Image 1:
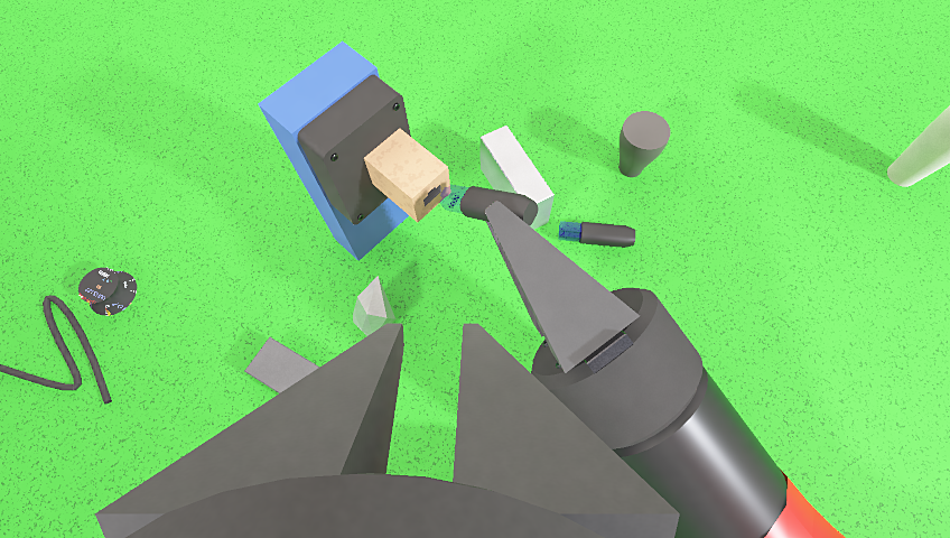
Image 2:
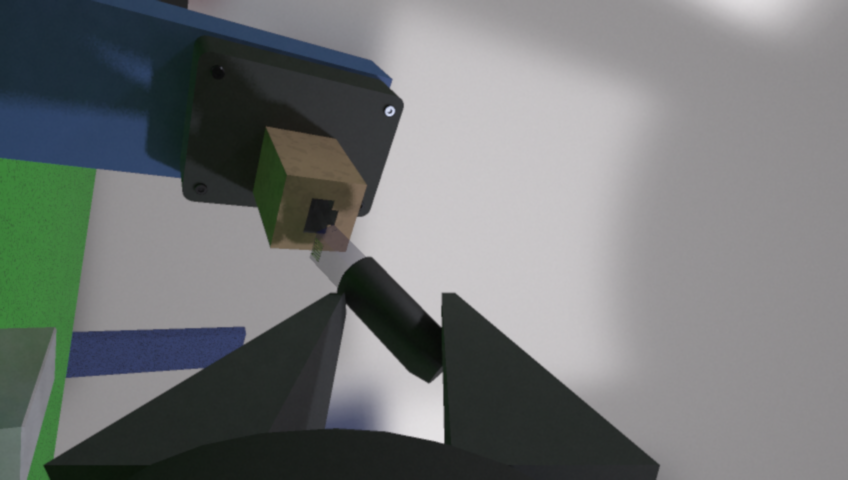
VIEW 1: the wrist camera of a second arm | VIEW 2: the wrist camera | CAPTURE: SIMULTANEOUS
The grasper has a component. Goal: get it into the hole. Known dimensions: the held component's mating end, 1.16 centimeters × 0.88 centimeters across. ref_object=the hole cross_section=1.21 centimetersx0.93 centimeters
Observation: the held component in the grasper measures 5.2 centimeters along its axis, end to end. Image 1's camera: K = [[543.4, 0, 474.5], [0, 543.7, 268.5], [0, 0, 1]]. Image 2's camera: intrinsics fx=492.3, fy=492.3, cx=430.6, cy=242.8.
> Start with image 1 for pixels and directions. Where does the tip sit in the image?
(447, 197)
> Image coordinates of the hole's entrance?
(432, 195)
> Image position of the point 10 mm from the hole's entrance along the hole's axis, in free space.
(446, 207)
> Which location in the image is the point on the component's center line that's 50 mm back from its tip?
(526, 212)
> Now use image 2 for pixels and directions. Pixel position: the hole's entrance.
(318, 216)
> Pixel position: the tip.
(321, 240)
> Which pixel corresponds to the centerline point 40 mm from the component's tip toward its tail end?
(412, 336)
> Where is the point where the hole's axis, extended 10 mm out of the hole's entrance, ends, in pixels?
(327, 234)
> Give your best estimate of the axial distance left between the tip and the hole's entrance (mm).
6.5 mm
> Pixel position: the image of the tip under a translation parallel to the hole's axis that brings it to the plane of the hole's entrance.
(315, 229)
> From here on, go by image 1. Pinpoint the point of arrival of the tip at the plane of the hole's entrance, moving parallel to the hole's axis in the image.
(438, 189)
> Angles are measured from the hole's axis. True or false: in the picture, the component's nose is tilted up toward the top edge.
False
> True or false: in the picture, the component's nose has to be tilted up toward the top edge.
True
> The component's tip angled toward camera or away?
away
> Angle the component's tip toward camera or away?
toward
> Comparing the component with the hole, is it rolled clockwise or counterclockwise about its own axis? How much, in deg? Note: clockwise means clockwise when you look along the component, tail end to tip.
Counterclockwise, 9°
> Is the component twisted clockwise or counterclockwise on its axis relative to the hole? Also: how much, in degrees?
Counterclockwise, 9°
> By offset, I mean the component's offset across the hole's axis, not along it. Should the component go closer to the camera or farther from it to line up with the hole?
Closer
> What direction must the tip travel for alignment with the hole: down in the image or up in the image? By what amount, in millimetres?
Down, 4.4 mm
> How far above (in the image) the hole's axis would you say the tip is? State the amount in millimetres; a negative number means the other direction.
4.4
